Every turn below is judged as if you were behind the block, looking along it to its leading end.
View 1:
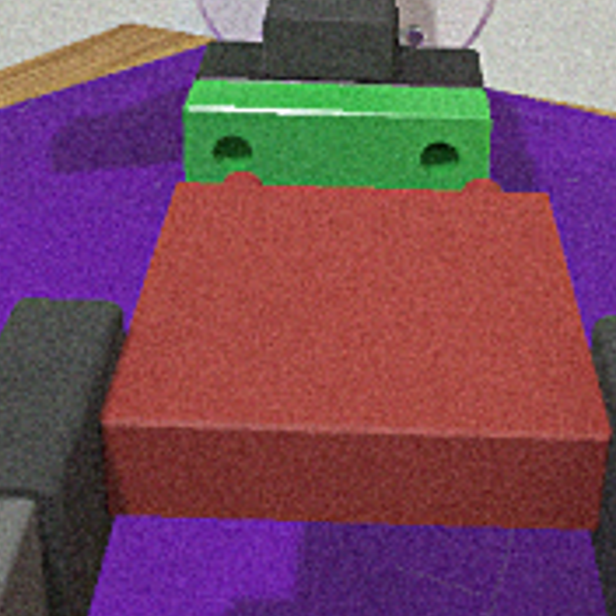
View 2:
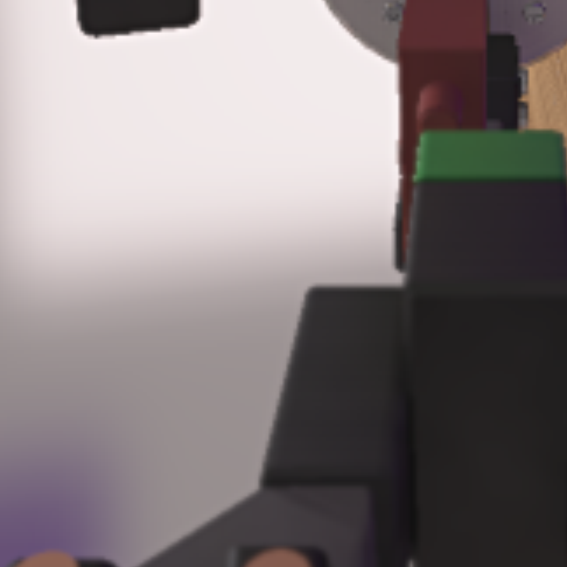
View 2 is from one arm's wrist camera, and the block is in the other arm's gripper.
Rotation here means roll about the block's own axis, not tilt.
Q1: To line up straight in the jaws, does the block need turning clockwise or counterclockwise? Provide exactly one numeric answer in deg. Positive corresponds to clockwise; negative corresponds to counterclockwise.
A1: 0
